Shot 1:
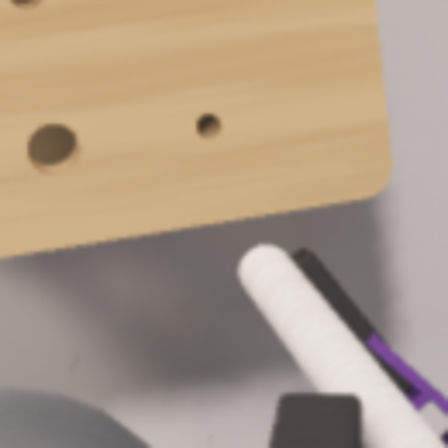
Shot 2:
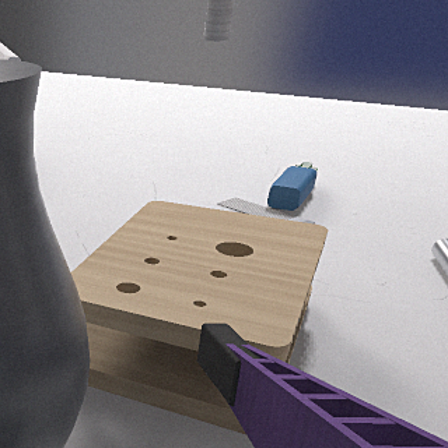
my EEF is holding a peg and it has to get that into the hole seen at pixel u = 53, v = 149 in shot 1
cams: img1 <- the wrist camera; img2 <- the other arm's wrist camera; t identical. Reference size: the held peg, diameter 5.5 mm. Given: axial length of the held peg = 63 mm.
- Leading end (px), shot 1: x=265, y=271
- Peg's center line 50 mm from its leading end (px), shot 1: x=392, y=436
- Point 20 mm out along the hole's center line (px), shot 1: x=67, y=181
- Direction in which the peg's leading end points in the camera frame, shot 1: [-0.28, -0.34, 0.90]
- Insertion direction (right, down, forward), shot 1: [-0.27, -0.34, 0.90]
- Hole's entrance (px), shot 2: x=128, y=287
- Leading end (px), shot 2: x=215, y=40
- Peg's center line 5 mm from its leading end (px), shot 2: x=219, y=14
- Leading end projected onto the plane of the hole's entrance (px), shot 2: x=178, y=302
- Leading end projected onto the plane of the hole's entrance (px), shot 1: x=171, y=145
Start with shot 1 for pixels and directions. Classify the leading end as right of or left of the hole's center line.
Right
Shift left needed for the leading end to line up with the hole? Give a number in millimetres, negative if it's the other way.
16
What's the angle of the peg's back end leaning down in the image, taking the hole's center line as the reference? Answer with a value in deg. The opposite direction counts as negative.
0
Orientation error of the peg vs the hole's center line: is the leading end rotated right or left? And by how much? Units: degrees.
Left, 1°
